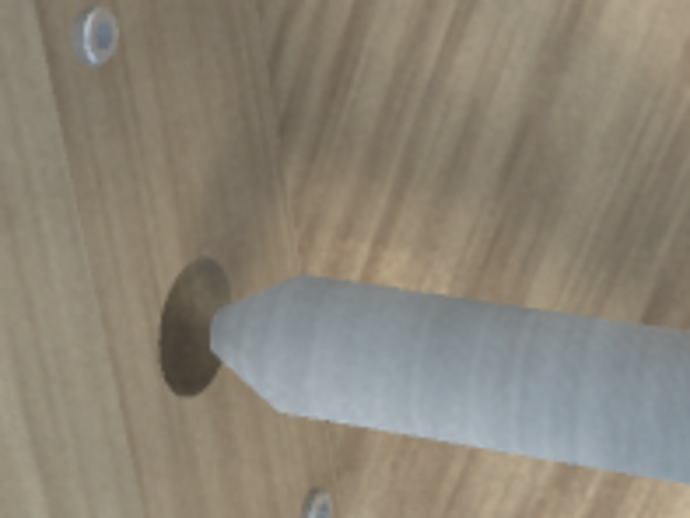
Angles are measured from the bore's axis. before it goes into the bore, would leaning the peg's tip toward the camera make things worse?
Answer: yes
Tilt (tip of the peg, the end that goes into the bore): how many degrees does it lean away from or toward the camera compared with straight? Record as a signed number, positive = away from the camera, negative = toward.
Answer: -8°
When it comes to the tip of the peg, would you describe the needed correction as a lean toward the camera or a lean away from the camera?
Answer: Away
